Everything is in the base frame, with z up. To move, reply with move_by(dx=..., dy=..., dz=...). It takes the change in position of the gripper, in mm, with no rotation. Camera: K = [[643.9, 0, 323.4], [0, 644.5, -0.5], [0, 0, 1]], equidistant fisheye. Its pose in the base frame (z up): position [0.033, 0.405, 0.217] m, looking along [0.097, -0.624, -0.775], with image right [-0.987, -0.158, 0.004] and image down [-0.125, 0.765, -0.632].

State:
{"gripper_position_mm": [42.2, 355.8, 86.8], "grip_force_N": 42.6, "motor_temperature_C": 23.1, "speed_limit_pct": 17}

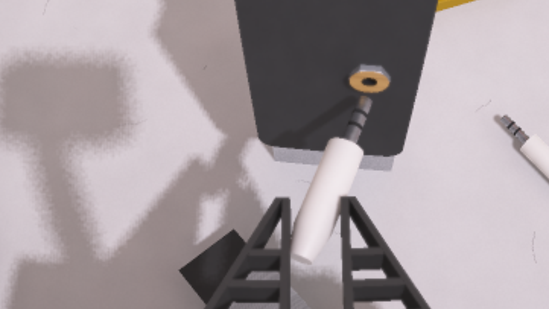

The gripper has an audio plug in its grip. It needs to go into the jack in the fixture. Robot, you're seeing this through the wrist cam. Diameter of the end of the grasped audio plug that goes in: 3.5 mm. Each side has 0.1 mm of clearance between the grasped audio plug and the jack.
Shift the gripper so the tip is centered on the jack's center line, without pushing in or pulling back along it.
move_by(dx=-0.4, dy=0.0, dz=5.0)

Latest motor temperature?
23.1 C
